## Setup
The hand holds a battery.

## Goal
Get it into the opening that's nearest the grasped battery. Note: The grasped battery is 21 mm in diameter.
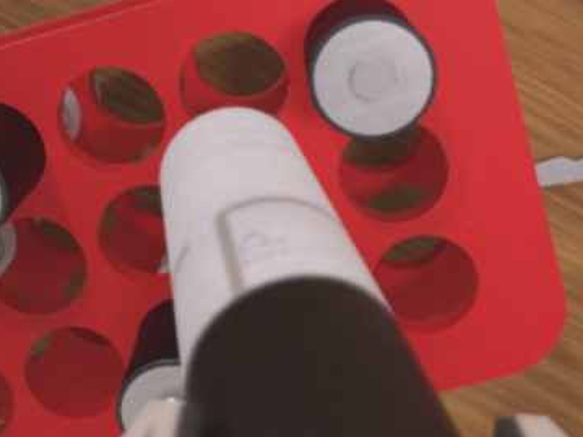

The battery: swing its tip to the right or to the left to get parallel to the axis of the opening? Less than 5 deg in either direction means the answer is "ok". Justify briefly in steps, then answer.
Tip at (231, 173)
50 mm back along its center line: (310, 413)
If it were straight, that would be at (193, 386)
The difference has a component of 121.5 px to the right
At about 11.65 px/mm, that's 121.5 / 11.65 = 10.4 mm
Its rear end leans asin(10.4 / 50) = 12° that way, so its tip points to the left
=> Right
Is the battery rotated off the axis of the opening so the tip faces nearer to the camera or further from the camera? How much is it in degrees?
1 deg nearer
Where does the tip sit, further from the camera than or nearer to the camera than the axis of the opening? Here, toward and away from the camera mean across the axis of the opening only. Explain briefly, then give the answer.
Tip at (231, 173), opening at (233, 86)
Gap along the axis ≈ 36.0 mm
Pushed straight in, it lands at (243, 106)
Its miss has a component of 17.5 px further from the camera
Scale that way ≈ 5.05 px/mm
Offset = 17.5 / 5.05 = 3.5 mm
=> Further
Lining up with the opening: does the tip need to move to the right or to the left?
Left
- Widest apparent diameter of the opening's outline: 112 px
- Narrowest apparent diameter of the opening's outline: 108 px
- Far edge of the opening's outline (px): (222, 138)
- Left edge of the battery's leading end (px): (161, 165)
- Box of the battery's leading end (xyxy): [160, 106, 300, 238]
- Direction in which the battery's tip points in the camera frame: [-0.17, -0.26, 0.95]
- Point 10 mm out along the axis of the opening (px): (230, 100)
